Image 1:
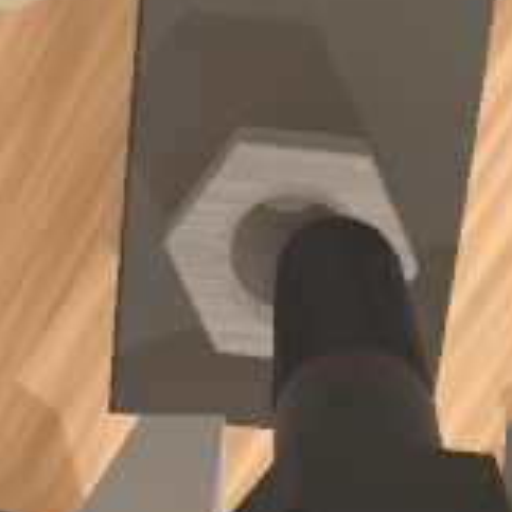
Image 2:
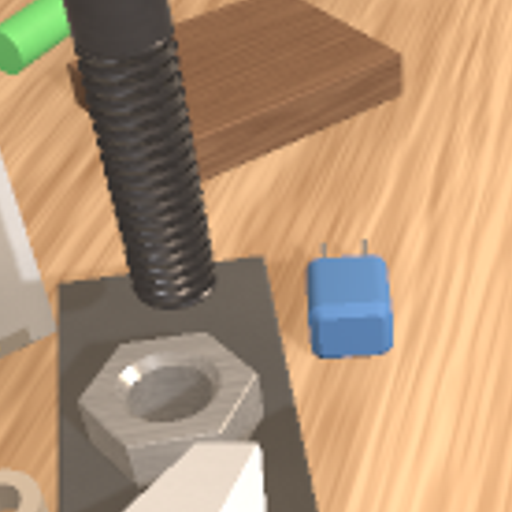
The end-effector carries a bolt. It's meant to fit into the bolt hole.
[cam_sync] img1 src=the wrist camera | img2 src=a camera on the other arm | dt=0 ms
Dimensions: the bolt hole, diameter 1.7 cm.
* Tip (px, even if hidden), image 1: [338, 274]
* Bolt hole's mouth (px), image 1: [291, 256]
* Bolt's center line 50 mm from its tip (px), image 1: [356, 438]
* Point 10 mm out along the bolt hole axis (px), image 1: [291, 279]
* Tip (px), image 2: [176, 285]
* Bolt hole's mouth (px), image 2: [168, 385]
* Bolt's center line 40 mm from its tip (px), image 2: [131, 74]
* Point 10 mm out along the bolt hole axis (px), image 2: [158, 345]
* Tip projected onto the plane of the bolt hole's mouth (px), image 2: [193, 367]
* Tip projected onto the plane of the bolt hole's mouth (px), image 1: [333, 230]
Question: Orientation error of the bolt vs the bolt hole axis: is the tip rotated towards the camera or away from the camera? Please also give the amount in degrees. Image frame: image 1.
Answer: 0°
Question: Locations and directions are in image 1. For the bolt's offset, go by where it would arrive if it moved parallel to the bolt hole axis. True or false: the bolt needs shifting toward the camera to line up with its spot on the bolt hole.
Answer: False
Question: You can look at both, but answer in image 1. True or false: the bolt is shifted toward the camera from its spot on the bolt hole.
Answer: True
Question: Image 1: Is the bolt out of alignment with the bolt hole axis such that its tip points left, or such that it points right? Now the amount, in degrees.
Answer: 0°
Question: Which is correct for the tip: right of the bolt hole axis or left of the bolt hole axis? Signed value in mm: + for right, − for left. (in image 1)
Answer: 6.0
